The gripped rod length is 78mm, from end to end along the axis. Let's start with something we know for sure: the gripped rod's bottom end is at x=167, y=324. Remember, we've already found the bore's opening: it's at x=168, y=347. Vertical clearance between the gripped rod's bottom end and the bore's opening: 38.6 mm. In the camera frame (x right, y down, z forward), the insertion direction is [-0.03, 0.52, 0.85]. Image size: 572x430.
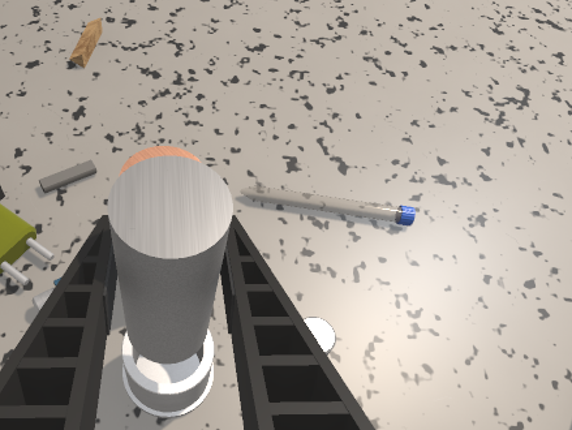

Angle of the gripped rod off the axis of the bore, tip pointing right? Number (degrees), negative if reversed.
-0.8

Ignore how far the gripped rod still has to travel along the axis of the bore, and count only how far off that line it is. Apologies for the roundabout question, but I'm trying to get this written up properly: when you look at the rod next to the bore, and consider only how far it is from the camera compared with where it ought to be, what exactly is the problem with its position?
It's too close to the camera

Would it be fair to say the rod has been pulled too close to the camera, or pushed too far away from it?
pulled

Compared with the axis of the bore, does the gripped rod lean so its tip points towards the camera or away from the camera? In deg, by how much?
away, 0.8°

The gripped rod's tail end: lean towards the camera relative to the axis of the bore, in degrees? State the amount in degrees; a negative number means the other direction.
+0.8
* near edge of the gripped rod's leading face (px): x=167, y=364
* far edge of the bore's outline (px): x=167, y=314
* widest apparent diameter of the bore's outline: 72 px
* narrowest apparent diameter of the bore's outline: 69 px
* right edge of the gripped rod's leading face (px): x=207, y=323
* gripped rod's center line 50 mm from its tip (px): x=169, y=259
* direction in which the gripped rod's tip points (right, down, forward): [-0.04, 0.51, 0.86]
